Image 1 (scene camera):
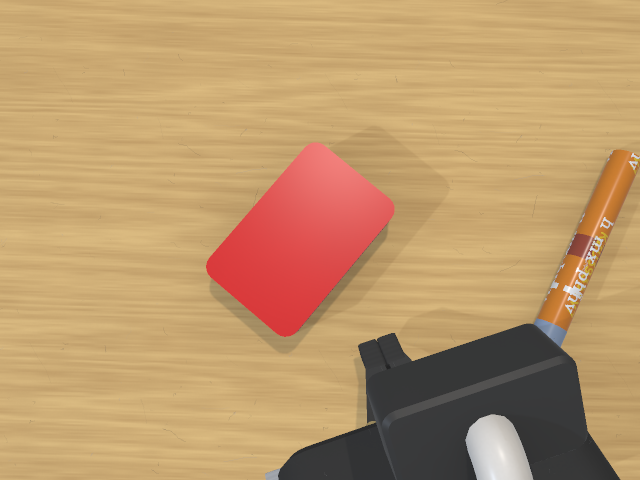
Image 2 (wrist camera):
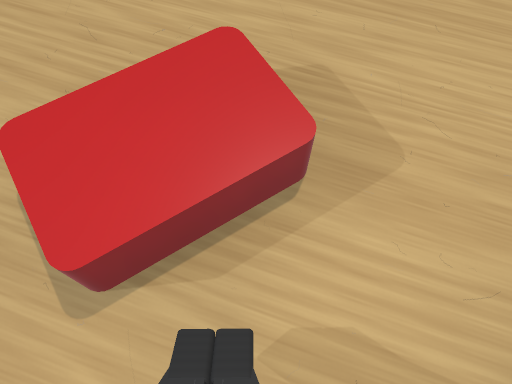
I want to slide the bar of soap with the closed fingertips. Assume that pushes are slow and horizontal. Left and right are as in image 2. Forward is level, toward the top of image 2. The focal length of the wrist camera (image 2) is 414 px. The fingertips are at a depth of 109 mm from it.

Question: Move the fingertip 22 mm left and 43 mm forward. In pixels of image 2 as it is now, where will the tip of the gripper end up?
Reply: (151, 196)

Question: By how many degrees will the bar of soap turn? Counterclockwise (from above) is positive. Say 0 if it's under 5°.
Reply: -15

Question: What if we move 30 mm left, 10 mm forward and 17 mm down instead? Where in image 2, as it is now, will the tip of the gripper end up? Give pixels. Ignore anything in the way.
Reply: (125, 315)
